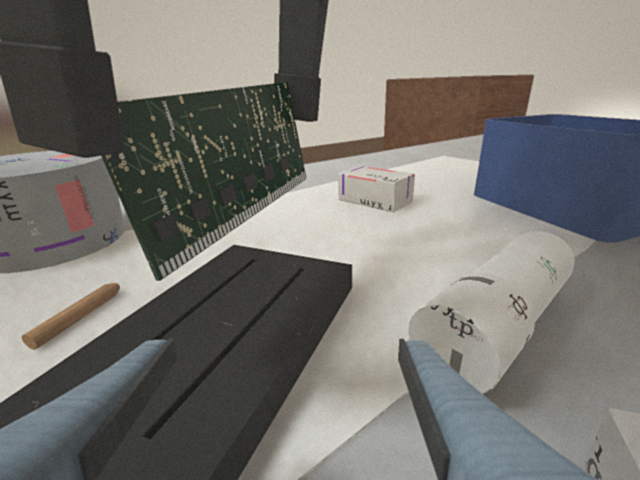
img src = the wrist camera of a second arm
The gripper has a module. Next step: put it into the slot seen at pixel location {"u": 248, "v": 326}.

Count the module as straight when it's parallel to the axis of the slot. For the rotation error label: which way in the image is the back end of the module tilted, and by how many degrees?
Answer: Left, 7.8°
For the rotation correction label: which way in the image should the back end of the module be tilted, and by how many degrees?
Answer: Right, 7.8°
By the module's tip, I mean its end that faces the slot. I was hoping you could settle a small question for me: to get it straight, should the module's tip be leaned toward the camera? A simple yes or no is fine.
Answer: No
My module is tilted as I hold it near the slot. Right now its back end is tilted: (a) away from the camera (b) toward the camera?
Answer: a
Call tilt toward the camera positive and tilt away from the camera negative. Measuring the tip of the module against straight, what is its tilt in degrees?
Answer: +2.7°
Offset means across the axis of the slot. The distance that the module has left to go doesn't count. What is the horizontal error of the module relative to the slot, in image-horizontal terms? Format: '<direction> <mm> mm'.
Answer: right 7.7 mm
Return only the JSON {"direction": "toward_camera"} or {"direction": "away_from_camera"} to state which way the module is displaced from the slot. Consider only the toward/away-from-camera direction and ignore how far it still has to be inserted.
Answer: {"direction": "away_from_camera"}
